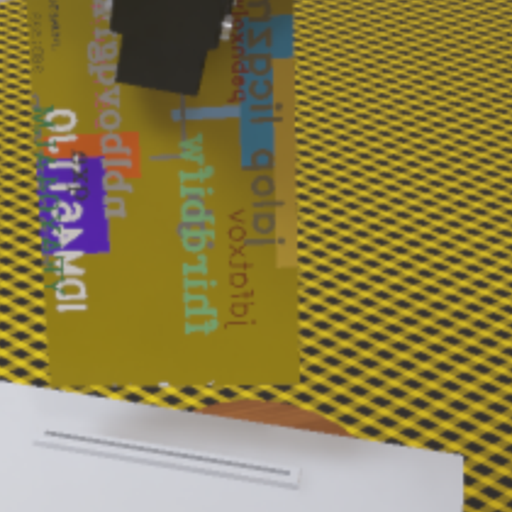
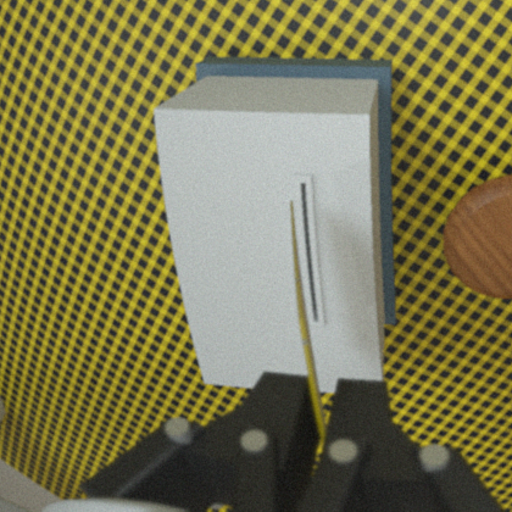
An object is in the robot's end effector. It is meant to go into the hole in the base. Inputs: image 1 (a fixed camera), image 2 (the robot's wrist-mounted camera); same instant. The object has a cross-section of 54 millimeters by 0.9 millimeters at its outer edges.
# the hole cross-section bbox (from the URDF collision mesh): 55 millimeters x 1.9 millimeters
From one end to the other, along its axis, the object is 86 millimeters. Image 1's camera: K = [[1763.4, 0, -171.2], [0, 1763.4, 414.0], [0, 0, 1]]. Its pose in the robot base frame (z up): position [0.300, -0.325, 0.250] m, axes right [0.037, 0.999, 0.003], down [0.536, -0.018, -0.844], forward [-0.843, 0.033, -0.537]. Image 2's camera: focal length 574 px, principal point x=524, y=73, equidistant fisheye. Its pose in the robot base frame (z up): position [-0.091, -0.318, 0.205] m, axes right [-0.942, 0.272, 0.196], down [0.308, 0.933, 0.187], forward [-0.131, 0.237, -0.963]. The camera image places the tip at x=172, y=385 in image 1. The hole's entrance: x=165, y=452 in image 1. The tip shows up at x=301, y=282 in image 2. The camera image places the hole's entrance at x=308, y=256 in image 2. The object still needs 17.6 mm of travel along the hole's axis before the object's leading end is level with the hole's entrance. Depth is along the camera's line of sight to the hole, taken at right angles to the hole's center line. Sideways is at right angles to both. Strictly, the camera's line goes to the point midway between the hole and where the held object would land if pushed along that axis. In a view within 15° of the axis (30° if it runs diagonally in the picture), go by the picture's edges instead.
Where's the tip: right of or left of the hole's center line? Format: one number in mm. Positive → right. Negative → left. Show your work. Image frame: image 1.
Tip at x=172, y=385, hole at x=165, y=452
Gap along the axis ≈ 17.6 mm
Pushed straight in, it lands at x=164, y=452
Its miss has a component of 1.5 px left
Scale that way ≈ 4.52 px/mm
Offset = 1.5 / 4.52 = 0.3 mm
Answer: -0.3
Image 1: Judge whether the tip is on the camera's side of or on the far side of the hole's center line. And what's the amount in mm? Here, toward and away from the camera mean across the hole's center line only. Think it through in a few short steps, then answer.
Image 1: tip at x=172, y=385, hole at x=165, y=452
Image 2: tip at x=301, y=282, hole at x=308, y=256
Let g be the gap along the axis, d the offset away from image 1's camera, and s the offset to the right in image 1
s ≈ -0.3 mm
In image 1 it looks 14.8 mm out along the axis: 0.84 g + 0.54 d = 14.8
In image 2 it looks -0.1 mm across the axis (right is positive): 0.92 d + 0.4 s = -0.1
Solving: g = 17.6 mm, d = 0.0 mm
Answer: 0.0 mm
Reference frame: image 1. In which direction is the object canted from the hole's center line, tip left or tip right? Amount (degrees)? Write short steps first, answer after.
Tip at x=172, y=385
50 mm back along its center line: x=163, y=160
If it were straight, that would be at x=198, y=177
The difference has a component of 37.7 px left
At about 4.89 px/mm, that's 37.7 / 4.89 = 7.7 mm
Its back end leans asin(7.7 / 50) = 9° that way, so its tip points right
Answer: right, 9°
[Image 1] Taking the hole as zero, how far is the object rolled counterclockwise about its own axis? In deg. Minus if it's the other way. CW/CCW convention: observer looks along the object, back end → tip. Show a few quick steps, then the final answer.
Across its tip, its midline runs from x=56, y=386 to x=293, y=384
Matched to the hole, that would run from x=57, y=385 to x=292, y=385
So it's rolled about 2° counterclockwise
Answer: 2
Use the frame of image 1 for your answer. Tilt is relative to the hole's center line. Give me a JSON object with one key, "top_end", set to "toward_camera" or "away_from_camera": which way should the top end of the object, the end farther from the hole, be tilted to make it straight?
{"top_end": "toward_camera"}
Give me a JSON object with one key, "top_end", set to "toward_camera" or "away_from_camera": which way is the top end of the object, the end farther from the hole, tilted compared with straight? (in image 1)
{"top_end": "away_from_camera"}
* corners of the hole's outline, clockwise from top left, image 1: x=48, y=430, x=288, y=470, x=287, y=475, x=46, y=435
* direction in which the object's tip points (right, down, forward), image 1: [0.10, 0.95, 0.31]
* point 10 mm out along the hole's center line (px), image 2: x=304, y=271
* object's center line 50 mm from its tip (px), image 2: x=310, y=357
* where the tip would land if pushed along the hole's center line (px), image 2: x=308, y=256
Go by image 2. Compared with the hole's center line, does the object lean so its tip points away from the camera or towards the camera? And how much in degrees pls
away, 13°
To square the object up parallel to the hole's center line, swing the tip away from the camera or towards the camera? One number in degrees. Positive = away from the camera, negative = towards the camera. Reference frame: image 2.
-13
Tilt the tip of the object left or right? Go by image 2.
Right
